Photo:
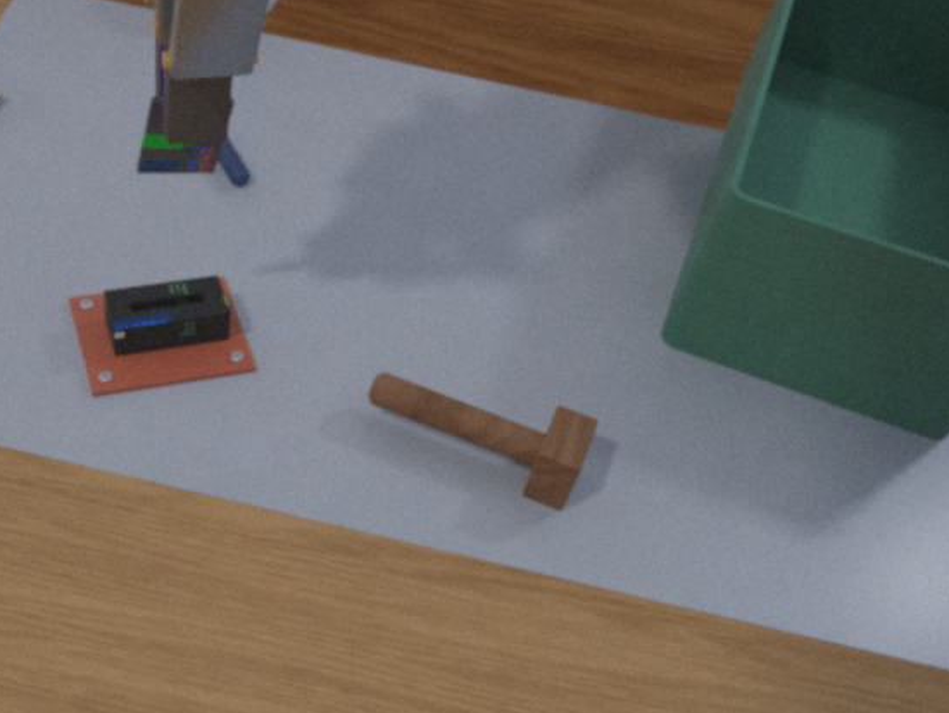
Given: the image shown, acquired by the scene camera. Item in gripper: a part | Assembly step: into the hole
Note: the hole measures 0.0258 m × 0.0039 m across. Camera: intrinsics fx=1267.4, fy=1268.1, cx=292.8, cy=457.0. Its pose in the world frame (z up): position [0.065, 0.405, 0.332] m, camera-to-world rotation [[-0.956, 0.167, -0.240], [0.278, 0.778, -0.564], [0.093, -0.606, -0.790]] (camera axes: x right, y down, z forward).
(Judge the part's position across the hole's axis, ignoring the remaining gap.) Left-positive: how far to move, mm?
2 mm
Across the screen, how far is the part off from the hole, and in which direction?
2 mm to the right
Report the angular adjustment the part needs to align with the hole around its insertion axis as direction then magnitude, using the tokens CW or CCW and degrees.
CCW 3
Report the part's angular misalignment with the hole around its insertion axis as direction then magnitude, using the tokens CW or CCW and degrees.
CW 3
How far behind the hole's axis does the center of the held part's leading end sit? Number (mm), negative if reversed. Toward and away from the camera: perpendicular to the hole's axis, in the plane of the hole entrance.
1
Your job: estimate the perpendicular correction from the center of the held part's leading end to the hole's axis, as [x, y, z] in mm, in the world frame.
[1.8, 0.3, 0.0]
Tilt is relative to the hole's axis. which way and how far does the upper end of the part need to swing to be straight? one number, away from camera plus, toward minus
+10°
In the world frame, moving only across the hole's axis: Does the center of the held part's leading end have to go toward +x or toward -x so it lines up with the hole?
+x
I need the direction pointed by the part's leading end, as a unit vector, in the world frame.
[0.10, -0.21, -0.97]
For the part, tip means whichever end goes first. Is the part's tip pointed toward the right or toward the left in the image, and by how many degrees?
Toward the left, 8°
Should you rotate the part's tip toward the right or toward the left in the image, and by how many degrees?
Toward the right, 8°
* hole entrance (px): [167, 301]
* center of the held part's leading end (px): [175, 170]
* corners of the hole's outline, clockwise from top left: [129, 302], [202, 292], [205, 300], [131, 310]
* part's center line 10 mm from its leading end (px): [180, 149]
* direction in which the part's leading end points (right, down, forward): [-0.24, 0.45, 0.86]
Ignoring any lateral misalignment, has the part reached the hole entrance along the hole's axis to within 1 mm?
no
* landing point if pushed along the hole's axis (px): [172, 300]
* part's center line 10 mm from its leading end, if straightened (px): [176, 144]
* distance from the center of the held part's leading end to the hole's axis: 2 mm
